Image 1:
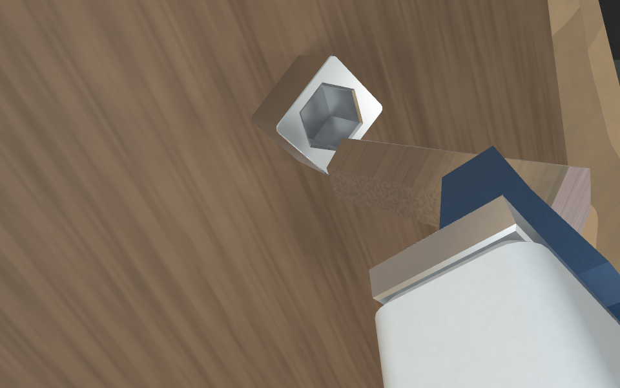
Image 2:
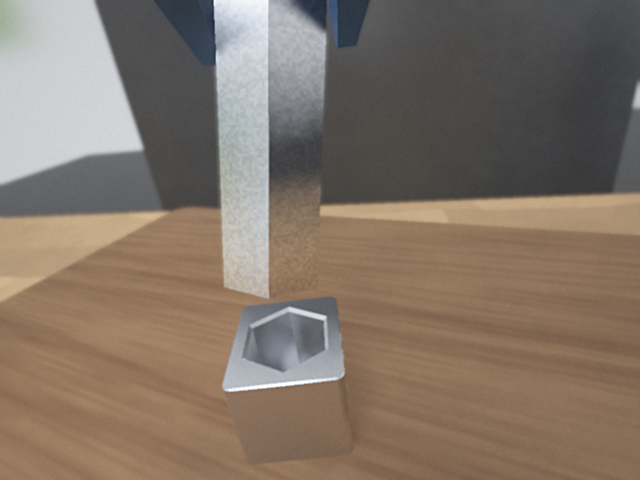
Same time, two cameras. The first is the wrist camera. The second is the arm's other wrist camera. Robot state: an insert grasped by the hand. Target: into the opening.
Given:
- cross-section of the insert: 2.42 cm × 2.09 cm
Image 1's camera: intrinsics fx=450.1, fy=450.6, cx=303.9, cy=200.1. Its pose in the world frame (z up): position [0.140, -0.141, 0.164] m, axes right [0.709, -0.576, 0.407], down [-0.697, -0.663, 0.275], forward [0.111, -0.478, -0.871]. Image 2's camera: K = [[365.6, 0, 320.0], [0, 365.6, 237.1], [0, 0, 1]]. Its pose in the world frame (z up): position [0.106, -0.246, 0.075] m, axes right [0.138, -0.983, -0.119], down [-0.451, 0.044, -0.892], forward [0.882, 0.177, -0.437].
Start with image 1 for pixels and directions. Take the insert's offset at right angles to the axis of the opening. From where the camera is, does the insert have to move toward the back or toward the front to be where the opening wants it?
back
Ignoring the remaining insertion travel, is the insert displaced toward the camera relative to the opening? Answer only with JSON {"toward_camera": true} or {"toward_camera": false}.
{"toward_camera": true}
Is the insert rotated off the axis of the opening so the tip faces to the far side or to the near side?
near side
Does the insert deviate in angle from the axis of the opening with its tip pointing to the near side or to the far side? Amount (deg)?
near side, 13°
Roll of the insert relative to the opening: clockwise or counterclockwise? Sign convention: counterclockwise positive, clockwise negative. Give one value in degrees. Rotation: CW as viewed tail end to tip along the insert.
1
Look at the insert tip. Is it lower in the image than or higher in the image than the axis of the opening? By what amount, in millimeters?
lower, 15.7 mm
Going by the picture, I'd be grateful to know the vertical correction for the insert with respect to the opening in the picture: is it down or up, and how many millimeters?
Up, 15.7 mm
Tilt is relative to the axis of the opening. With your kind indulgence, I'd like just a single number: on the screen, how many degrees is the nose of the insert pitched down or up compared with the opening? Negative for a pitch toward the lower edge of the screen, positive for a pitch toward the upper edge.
-7°
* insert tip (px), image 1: (352, 168)
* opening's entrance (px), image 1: (332, 118)
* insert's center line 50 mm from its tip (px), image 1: (482, 194)
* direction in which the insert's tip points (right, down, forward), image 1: [-0.62, -0.19, 0.76]
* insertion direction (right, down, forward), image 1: [-0.41, -0.27, 0.87]
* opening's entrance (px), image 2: (286, 336)
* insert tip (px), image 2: (273, 278)
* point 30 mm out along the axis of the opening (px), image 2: (269, 253)
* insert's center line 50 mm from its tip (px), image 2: (273, 50)
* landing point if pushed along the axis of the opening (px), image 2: (293, 373)
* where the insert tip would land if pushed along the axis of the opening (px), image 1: (314, 152)
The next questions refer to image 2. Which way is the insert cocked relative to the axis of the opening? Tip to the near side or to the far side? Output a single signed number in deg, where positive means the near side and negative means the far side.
10
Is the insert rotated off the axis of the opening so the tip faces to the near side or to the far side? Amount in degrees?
near side, 10°
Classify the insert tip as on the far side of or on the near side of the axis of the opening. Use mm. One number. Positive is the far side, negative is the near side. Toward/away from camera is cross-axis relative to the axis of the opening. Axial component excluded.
-16.0
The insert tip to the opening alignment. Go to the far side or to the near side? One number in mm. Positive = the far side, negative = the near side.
16.0
